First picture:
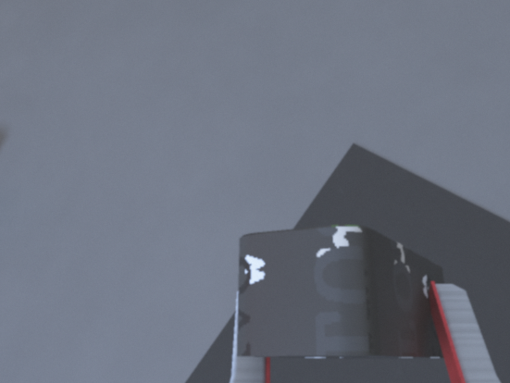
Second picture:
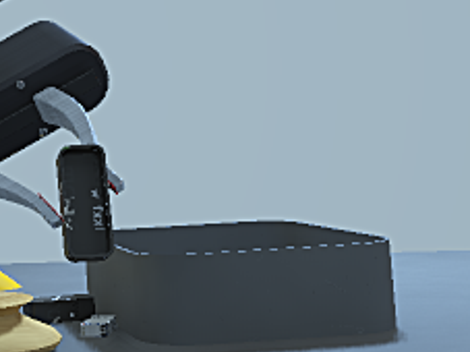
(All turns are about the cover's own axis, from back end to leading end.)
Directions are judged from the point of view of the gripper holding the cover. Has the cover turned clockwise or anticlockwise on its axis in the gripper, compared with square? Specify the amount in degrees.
Anticlockwise, 27°
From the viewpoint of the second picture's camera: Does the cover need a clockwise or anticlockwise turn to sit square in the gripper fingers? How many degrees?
Anticlockwise, 27°
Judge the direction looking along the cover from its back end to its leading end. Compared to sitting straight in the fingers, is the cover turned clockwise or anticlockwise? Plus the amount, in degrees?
Anticlockwise, 27°
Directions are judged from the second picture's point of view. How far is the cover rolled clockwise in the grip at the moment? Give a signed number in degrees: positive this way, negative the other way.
+27
